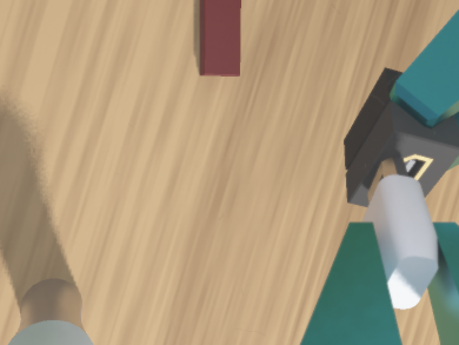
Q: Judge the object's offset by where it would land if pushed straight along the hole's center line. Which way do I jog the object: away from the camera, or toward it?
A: away

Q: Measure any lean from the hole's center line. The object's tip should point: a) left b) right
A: b

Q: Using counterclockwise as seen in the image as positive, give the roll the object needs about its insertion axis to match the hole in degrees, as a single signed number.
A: -4.0

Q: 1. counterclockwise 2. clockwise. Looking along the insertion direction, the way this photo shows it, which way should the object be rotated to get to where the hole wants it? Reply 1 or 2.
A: 2

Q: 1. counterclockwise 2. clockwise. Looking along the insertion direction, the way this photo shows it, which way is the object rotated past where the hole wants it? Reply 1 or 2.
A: 1

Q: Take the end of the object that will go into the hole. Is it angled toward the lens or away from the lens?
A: Away from the lens

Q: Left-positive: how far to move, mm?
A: -4.4 mm

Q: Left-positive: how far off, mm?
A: 4.4 mm
